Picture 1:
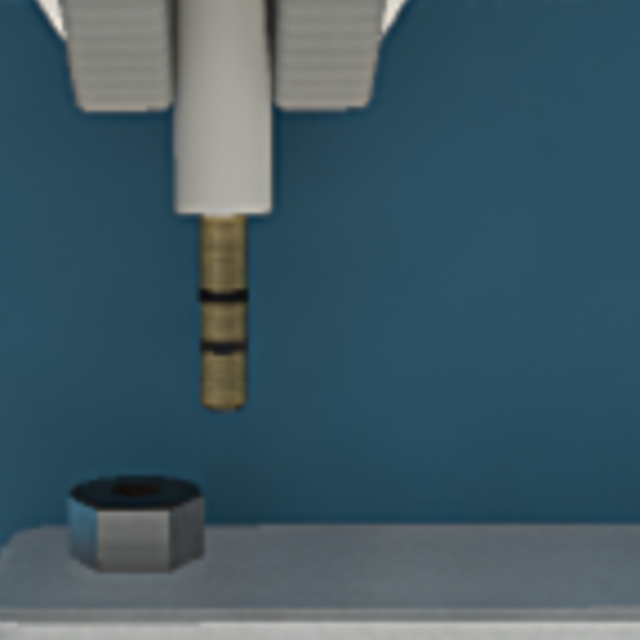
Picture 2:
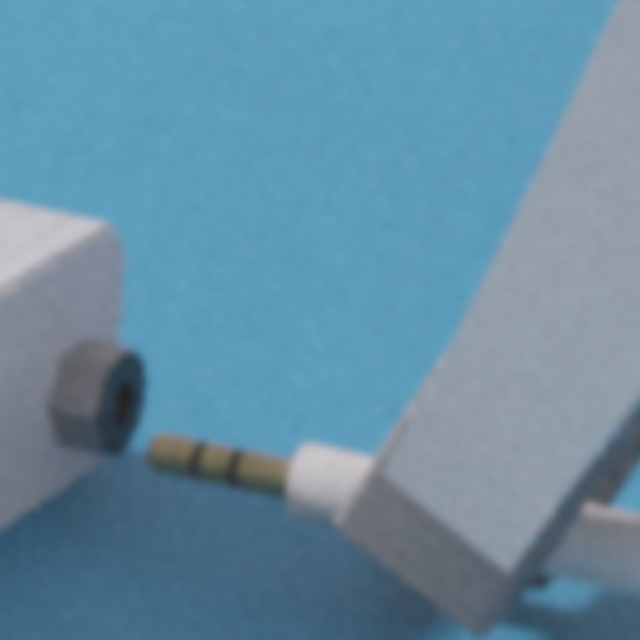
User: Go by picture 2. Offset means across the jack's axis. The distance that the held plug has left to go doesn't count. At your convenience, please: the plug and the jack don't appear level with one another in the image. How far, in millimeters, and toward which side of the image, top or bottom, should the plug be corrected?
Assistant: Toward the top, 3.5 mm

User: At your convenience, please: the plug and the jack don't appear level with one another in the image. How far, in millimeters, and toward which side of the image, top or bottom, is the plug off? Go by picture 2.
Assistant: Toward the bottom, 3.5 mm

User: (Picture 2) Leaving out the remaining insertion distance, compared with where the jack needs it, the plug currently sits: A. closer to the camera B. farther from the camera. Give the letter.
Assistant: A
